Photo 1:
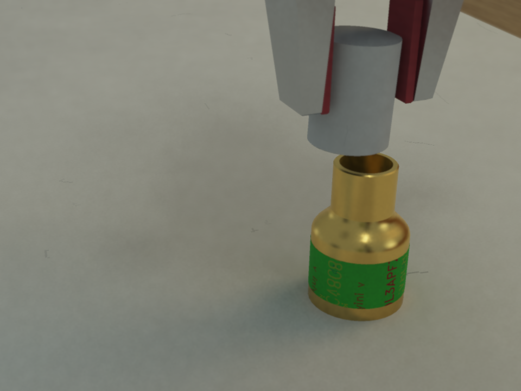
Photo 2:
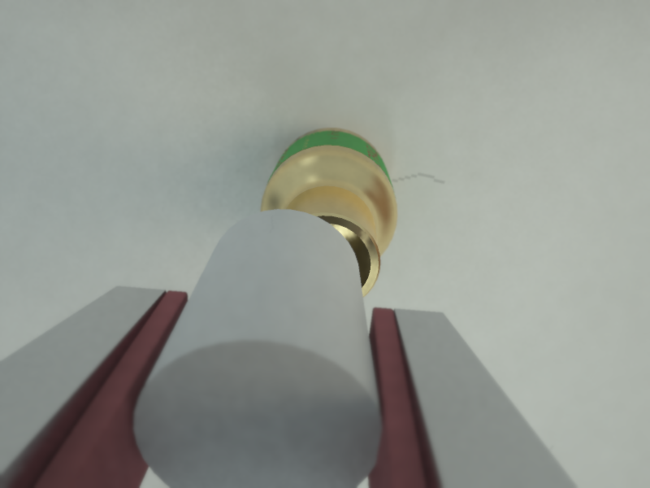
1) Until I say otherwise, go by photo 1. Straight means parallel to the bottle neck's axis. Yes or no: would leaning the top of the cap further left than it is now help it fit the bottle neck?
yes

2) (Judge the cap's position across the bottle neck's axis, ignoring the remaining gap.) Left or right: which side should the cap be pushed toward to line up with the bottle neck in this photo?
right

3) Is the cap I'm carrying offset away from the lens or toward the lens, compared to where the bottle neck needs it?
It's offset toward the lens.

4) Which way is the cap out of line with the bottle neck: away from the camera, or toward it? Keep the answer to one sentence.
It is out of line toward the camera.
